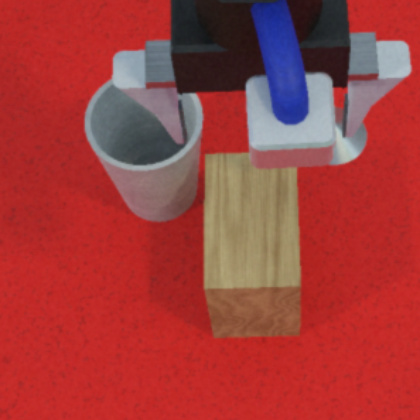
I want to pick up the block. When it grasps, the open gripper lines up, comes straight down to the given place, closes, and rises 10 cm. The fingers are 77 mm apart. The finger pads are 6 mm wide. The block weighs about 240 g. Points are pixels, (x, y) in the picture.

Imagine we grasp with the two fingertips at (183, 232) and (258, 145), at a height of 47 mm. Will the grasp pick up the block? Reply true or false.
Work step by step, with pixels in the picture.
Way in: clear.
The fingers overlap it by 33 mm from their tips.
They meet a corner or a slope.
That's too steep for friction to hold.
Answer: false
